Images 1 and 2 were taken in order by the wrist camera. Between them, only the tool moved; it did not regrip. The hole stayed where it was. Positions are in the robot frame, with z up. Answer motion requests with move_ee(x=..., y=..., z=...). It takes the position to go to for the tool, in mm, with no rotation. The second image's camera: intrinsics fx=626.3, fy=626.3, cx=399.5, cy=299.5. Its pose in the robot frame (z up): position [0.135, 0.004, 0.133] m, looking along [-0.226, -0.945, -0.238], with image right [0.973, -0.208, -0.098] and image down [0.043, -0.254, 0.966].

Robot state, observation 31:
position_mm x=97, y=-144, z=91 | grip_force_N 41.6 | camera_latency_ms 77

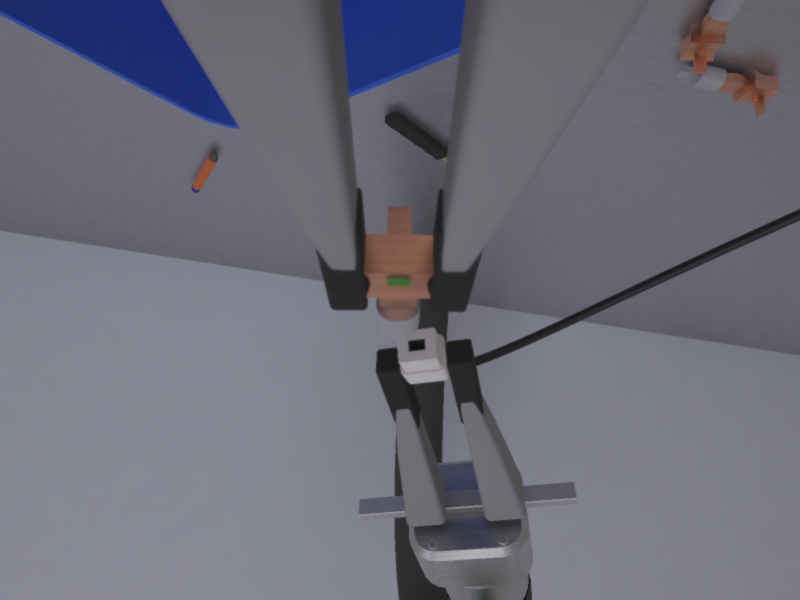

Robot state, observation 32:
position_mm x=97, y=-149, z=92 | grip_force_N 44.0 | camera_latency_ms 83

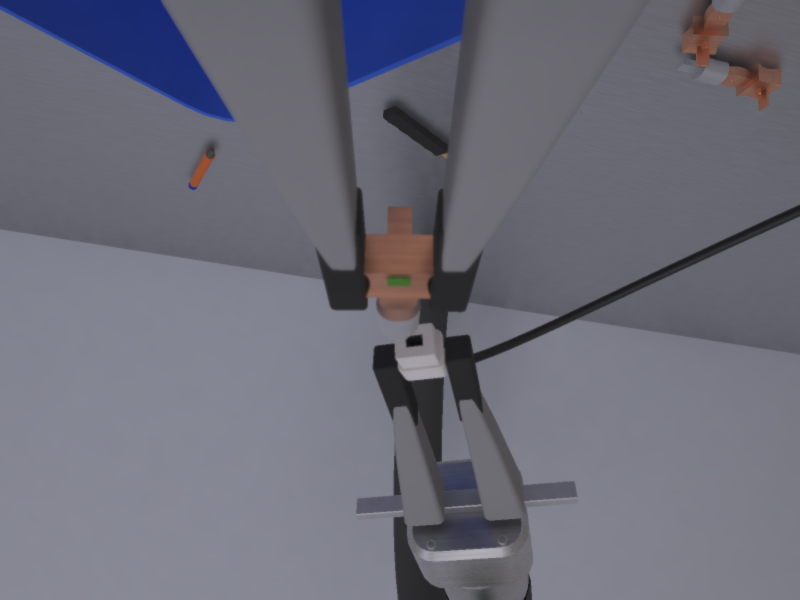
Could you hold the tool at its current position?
move_ee(x=97, y=-149, z=92)
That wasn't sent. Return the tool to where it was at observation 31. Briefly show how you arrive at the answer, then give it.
Now at x=97, y=-149, z=92
Move by x=0, y=5, z=-1
x: 97 + 0 = 97
y: -149 + 5 = -144
z: 92 - 1 = 91
=> move_ee(x=97, y=-144, z=91)
